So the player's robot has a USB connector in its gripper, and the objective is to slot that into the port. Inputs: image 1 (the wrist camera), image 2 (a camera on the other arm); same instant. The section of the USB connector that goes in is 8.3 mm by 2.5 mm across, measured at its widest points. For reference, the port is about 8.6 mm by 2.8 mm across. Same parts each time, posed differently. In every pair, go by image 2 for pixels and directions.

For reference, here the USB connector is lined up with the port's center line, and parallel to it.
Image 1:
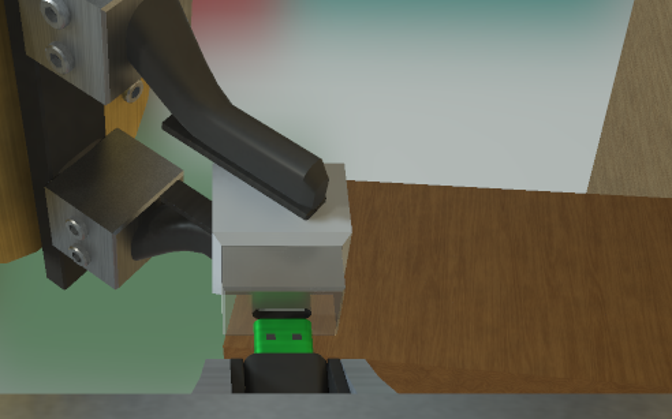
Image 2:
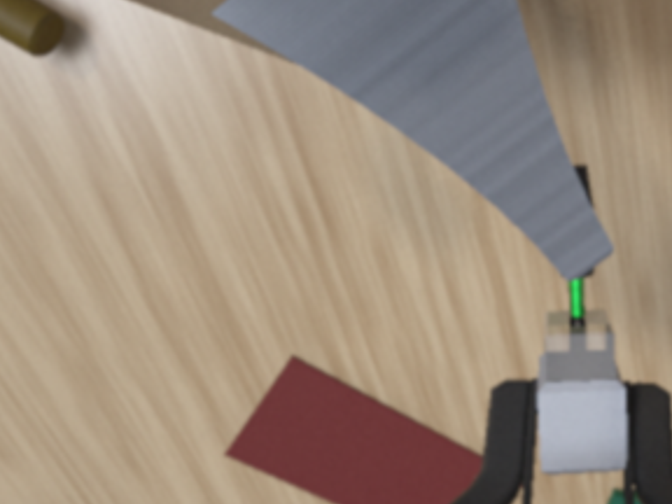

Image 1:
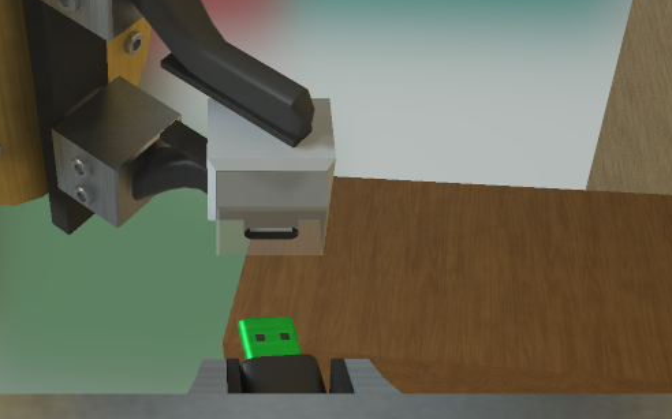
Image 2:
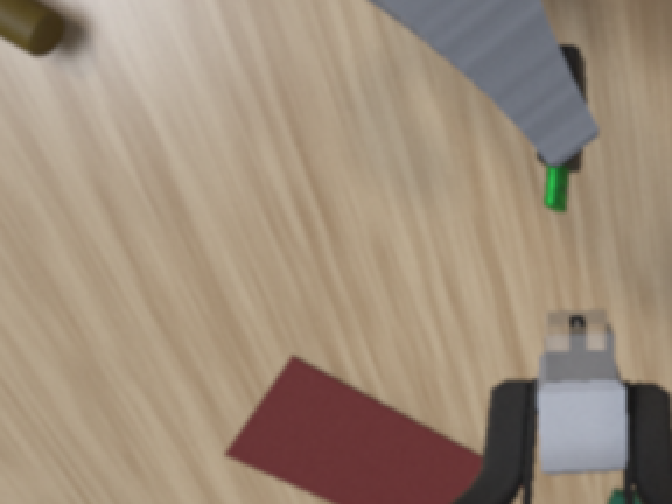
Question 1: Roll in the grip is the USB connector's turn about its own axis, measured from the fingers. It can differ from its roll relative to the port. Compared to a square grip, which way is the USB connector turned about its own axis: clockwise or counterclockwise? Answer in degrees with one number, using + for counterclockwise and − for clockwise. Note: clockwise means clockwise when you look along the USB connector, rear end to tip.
-15

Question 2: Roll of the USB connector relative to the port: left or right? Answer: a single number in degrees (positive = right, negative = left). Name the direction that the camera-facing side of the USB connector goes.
-14

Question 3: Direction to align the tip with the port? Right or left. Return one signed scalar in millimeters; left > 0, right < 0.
-3.1

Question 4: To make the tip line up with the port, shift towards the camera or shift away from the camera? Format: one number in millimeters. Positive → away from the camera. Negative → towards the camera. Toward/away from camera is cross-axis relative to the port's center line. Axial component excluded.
1.8

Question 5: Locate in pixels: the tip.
(555, 209)

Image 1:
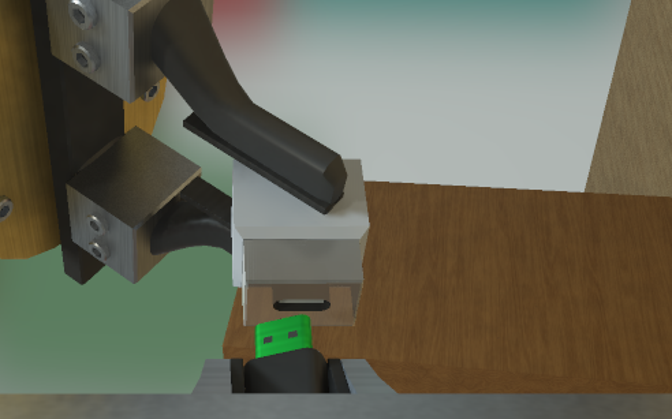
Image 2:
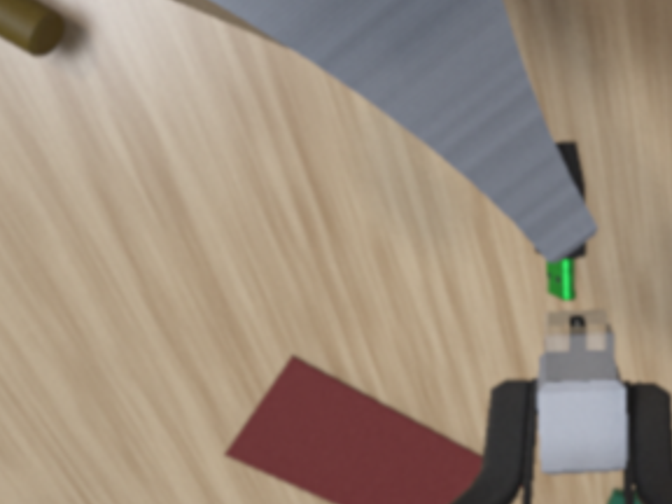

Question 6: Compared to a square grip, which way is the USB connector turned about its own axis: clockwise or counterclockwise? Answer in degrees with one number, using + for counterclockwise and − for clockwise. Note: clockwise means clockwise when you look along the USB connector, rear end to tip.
22

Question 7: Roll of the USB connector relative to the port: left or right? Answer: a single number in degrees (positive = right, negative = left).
22

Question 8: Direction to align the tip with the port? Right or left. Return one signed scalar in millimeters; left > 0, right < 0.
-2.6

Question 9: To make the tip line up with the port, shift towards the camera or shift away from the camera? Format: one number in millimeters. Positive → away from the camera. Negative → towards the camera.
3.3

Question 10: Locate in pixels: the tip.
(561, 296)

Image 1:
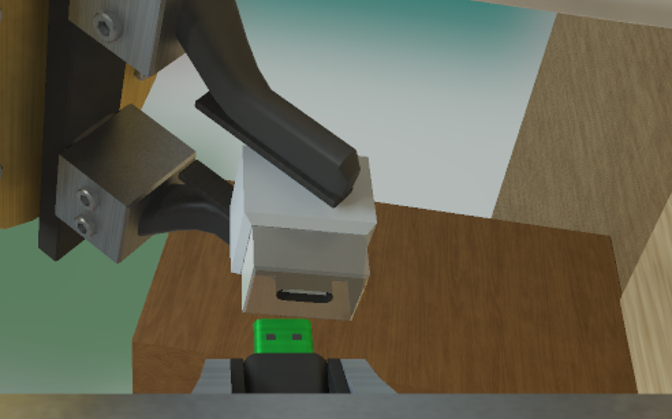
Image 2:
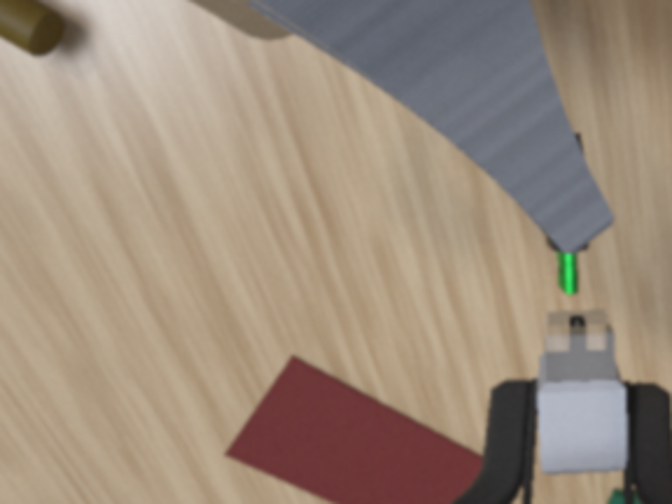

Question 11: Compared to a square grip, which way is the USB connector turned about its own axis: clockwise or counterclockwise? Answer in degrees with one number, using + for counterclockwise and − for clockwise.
0

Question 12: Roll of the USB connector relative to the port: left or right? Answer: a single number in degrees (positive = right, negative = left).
7

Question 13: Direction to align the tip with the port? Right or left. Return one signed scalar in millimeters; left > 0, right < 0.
-1.4

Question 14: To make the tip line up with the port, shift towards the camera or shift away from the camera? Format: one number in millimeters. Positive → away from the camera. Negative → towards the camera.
4.0

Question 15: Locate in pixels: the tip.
(568, 289)

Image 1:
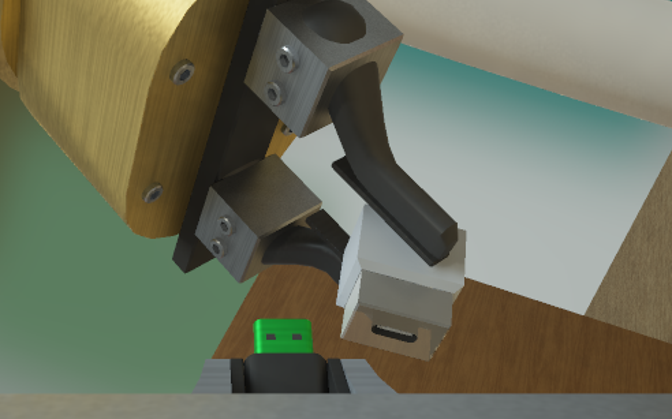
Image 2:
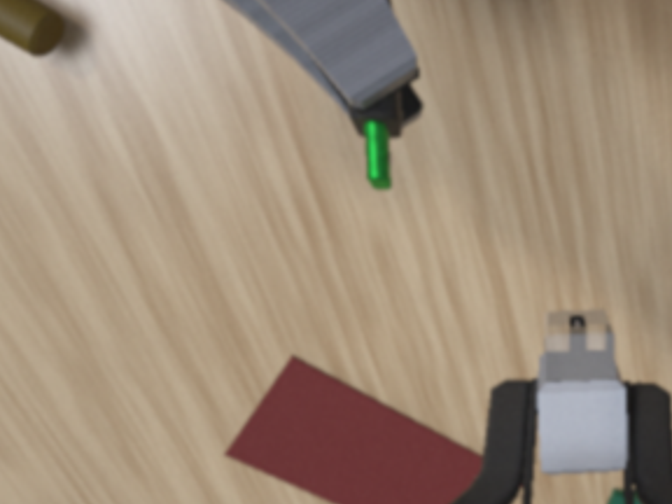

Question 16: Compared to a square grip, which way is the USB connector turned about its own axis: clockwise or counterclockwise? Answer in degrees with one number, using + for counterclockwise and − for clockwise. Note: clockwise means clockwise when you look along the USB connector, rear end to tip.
0

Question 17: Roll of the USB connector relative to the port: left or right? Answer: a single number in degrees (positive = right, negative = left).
9

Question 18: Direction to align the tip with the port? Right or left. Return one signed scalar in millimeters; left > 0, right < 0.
-27.4

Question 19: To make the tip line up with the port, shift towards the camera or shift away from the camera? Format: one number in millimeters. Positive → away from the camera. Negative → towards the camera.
20.8

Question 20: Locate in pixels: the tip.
(379, 185)
